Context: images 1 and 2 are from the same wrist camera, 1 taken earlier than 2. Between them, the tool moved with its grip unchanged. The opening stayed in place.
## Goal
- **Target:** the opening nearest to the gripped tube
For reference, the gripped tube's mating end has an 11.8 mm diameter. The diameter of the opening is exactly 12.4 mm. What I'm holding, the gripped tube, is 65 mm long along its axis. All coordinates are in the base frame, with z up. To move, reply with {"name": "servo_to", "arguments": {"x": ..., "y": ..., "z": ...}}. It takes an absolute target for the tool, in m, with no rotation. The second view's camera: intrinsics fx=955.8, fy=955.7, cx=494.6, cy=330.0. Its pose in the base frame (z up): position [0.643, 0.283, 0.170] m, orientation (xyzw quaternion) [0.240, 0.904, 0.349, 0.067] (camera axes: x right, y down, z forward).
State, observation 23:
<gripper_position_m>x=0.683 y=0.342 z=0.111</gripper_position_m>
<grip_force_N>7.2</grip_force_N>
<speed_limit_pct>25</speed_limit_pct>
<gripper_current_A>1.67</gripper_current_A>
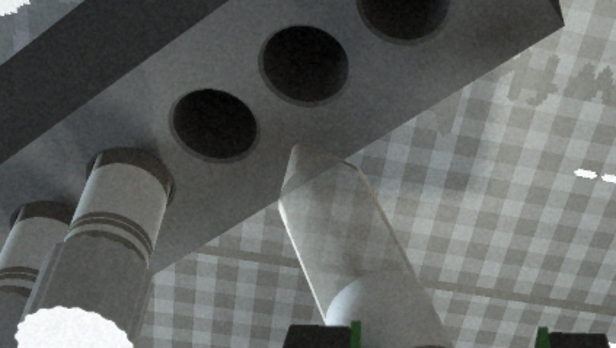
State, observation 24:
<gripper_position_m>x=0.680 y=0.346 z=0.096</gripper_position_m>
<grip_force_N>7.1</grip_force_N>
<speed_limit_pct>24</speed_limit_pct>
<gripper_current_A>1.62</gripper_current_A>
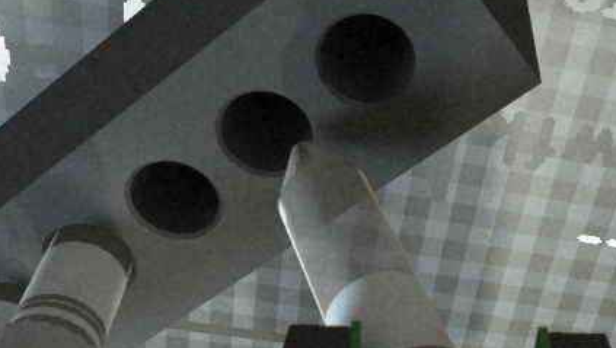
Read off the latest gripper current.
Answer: 1.62 A
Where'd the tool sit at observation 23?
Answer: x=0.683 y=0.342 z=0.111
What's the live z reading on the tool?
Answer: 0.096
